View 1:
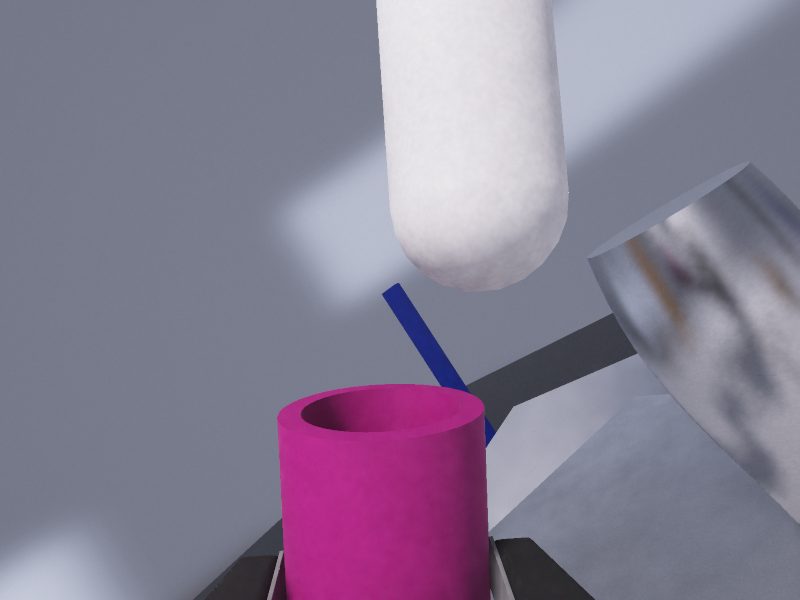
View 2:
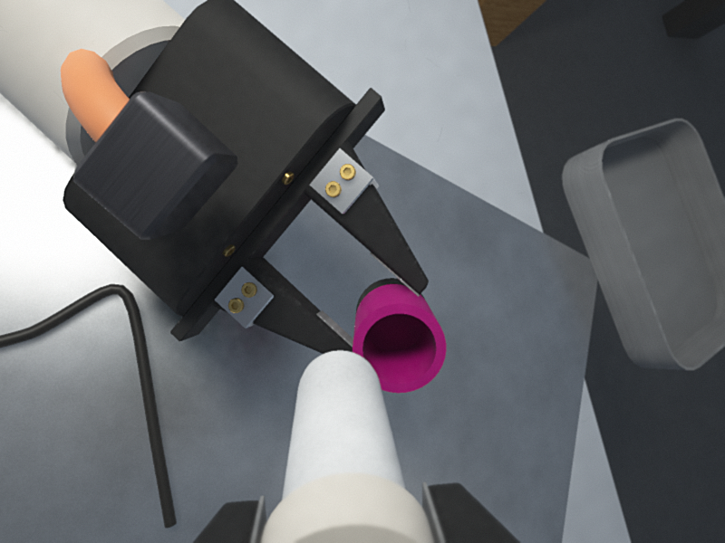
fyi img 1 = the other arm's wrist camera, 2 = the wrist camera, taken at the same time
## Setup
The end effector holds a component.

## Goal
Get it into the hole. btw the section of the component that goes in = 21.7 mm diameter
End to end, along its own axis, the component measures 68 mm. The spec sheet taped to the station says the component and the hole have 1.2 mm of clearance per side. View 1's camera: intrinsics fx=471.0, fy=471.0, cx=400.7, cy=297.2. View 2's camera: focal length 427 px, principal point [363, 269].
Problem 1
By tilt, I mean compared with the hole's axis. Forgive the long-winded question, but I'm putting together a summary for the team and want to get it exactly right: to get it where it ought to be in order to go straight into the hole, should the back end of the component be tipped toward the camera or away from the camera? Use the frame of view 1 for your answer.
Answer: Toward
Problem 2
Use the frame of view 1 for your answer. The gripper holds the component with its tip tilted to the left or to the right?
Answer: The tip is tilted to the right.
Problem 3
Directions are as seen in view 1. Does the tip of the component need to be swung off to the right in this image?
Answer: No.
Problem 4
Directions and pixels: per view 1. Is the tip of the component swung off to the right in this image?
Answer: Yes.
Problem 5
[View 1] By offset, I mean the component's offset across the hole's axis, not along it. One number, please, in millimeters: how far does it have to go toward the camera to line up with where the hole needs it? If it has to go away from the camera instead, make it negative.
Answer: -12.0 mm
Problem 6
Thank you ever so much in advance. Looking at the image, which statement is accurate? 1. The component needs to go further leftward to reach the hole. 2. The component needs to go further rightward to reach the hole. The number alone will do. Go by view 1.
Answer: 1
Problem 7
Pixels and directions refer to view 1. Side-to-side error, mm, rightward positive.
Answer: 14.4 mm
